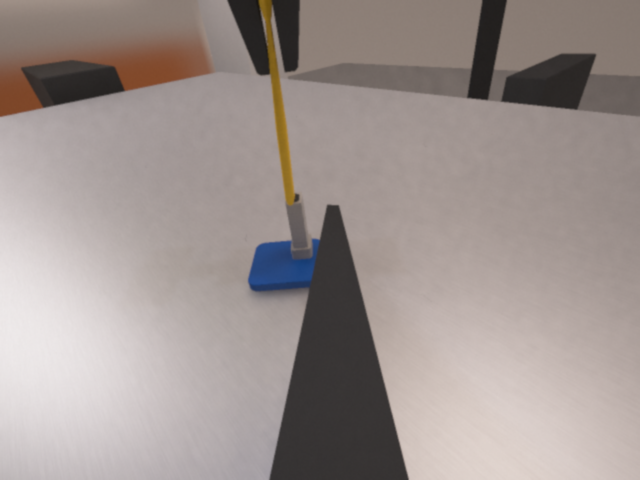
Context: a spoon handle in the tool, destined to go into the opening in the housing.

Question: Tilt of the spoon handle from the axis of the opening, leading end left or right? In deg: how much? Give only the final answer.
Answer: Left, 2 degrees
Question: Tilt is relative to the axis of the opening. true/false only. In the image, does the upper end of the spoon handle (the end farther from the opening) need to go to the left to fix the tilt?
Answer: true
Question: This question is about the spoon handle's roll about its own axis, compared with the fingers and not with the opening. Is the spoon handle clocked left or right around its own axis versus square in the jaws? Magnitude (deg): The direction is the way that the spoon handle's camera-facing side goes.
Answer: Unclear from this view: probably between 13 degrees left and 15 degrees right. I'd look again from closer, or from another side.
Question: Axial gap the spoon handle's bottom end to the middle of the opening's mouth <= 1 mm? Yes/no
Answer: Yes
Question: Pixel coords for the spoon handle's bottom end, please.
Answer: [290, 202]
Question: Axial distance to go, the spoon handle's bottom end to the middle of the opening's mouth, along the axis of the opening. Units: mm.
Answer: 0.2 mm
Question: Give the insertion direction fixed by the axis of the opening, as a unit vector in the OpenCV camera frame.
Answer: [0.09, 0.80, 0.59]
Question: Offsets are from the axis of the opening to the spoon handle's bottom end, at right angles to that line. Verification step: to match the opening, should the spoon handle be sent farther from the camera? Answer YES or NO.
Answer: YES
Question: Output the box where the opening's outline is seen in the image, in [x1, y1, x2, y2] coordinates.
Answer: [288, 193, 299, 202]
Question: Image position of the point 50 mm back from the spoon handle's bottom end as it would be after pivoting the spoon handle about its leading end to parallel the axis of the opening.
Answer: [277, 124]
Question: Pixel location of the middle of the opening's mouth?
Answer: [293, 198]
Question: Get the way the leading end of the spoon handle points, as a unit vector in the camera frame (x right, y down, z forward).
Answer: [0.05, 0.81, 0.59]
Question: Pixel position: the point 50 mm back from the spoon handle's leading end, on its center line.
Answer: [280, 124]
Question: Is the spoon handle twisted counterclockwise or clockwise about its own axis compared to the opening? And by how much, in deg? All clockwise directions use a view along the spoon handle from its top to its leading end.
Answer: Unclear from this view: somewhere between 18 degrees clockwise and 11 degrees counterclockwise. A closer look or another angle would help.
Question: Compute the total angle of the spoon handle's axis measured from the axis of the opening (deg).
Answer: 3 degrees
